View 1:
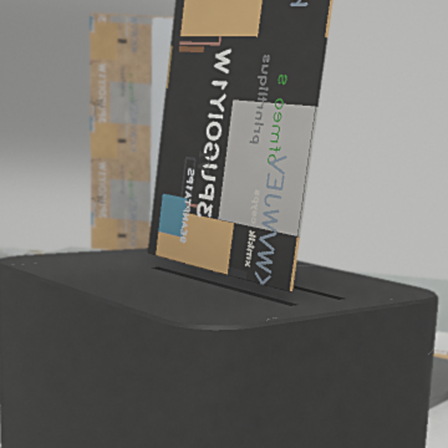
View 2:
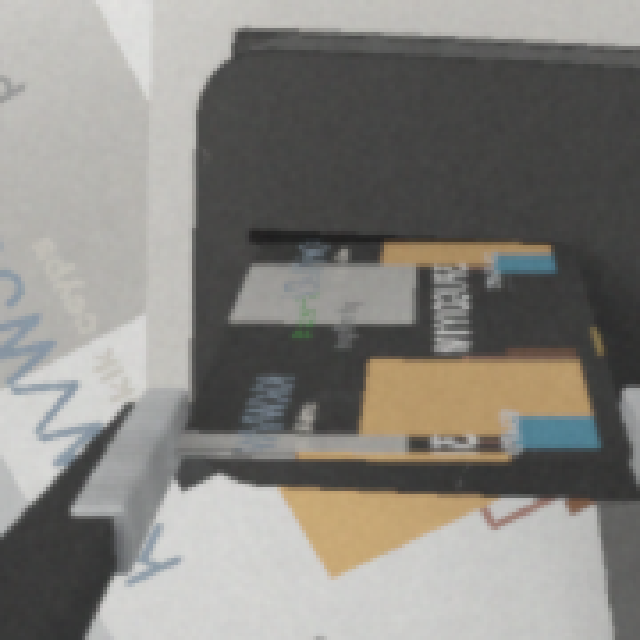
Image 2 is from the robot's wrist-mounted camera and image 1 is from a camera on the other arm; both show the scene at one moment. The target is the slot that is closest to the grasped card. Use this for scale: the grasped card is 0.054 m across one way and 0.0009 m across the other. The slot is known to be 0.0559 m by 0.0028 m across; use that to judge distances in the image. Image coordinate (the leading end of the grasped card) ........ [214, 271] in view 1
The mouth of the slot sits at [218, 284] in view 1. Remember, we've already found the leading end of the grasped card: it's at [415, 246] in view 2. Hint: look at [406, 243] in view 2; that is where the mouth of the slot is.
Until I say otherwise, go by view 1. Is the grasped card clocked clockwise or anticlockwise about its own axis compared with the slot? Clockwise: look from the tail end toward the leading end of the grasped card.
anticlockwise
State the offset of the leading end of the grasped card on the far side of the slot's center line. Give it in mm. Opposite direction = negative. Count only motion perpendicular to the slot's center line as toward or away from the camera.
+1.2
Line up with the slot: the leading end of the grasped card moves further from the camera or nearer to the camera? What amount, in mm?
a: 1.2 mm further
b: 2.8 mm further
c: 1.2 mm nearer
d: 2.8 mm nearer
c
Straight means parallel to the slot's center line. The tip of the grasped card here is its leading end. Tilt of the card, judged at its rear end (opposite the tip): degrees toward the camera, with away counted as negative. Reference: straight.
-3°
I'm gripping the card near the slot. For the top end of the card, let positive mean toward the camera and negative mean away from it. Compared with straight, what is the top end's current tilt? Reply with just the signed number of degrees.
-3
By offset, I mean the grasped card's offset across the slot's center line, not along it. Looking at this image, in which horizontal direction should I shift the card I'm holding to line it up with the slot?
To the right.
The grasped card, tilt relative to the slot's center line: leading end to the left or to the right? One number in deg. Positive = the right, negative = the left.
-5
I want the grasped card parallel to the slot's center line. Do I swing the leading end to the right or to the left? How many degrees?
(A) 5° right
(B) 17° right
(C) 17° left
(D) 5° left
A
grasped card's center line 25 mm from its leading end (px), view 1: [226, 168]
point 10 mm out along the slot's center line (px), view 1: [220, 244]
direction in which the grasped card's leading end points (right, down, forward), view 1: [-0.15, 0.97, 0.17]
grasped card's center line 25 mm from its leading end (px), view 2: [413, 291]
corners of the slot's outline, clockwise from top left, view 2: [248, 228], [564, 243], [563, 258], [247, 244]
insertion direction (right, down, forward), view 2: [0.00, -0.19, 0.98]
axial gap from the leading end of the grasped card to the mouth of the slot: 3.1 mm
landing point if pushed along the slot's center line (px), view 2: [415, 242]
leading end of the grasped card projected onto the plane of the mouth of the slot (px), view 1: [213, 283]
